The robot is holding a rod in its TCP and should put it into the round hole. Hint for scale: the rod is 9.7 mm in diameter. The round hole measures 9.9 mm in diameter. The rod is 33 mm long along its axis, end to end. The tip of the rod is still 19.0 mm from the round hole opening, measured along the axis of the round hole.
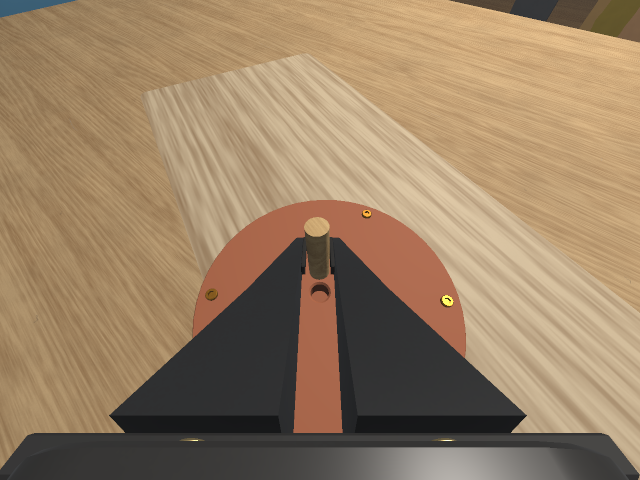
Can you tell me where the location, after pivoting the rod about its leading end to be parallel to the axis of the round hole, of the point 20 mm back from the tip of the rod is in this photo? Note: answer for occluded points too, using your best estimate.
(319, 249)

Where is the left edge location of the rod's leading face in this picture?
(309, 270)

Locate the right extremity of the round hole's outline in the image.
(328, 292)

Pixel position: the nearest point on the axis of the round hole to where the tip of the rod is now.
(319, 277)

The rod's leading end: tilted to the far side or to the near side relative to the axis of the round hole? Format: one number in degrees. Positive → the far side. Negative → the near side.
-4

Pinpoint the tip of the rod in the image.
(319, 270)

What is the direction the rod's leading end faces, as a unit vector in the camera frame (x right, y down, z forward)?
[0.03, 0.62, 0.78]

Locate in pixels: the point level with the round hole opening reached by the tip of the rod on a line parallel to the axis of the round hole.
(319, 286)

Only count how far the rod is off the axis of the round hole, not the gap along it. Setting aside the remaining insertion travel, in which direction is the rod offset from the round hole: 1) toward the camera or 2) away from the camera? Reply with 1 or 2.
2

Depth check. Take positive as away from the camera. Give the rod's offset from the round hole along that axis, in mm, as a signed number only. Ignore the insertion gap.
+3.4

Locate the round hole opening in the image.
(319, 292)

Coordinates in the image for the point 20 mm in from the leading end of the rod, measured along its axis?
(317, 246)
